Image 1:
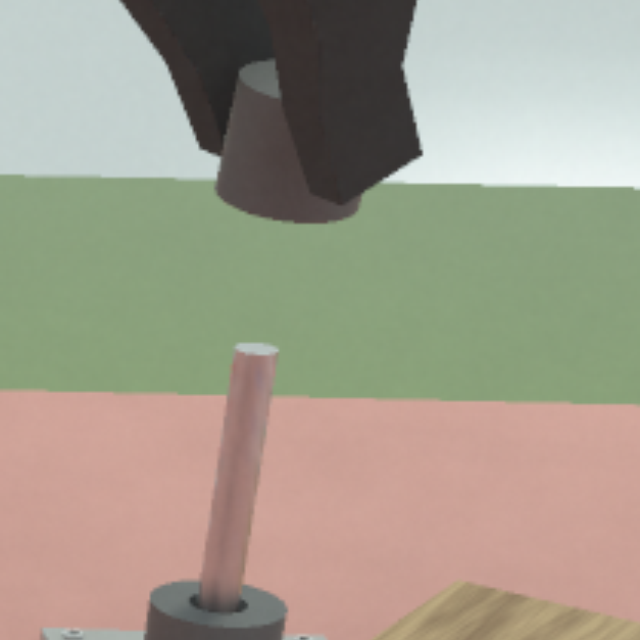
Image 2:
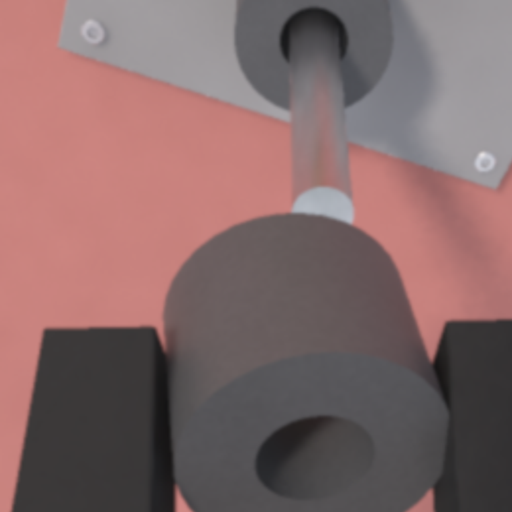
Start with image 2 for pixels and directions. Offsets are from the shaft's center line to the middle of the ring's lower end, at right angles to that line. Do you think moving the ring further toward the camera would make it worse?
Yes
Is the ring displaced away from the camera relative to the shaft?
No
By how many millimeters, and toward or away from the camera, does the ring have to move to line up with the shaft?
4.6 mm away from the camera.
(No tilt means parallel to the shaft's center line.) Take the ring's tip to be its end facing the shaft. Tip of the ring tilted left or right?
Left
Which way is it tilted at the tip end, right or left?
left
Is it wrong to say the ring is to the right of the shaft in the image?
Yes
